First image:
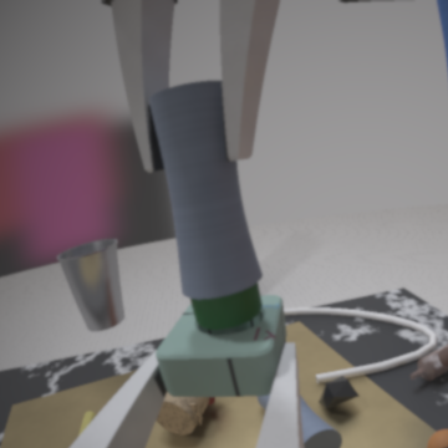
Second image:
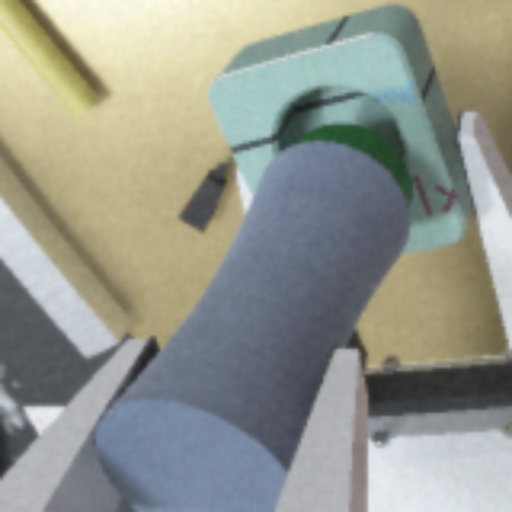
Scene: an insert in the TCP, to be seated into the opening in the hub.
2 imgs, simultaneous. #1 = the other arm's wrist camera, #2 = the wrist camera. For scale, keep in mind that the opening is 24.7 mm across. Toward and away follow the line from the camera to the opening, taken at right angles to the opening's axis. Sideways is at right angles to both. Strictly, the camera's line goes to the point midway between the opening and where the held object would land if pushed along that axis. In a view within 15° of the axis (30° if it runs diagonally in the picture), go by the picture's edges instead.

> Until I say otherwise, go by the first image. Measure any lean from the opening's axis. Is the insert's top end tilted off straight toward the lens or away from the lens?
Away from the lens, 2 degrees.
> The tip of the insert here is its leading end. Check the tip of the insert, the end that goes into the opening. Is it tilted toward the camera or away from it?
Toward the camera
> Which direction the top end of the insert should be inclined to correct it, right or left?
It should be inclined to the right.
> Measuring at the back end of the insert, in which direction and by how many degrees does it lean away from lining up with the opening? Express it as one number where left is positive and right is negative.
+3°
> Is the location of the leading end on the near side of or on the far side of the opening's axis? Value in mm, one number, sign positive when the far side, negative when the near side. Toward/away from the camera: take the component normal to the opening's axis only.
-5.1
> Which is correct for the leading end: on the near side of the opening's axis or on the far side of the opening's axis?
Near side
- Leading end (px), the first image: (229, 313)
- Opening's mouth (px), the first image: (229, 317)
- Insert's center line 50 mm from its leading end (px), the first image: (201, 168)
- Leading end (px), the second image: (350, 178)
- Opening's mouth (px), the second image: (338, 149)
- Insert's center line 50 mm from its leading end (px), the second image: (257, 355)
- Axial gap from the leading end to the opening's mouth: 3.6 mm
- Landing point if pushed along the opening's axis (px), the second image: (355, 169)
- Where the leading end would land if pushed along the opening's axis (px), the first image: (231, 323)
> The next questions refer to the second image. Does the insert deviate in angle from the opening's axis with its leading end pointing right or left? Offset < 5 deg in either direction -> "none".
none
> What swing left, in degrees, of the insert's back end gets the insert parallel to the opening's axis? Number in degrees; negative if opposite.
-3
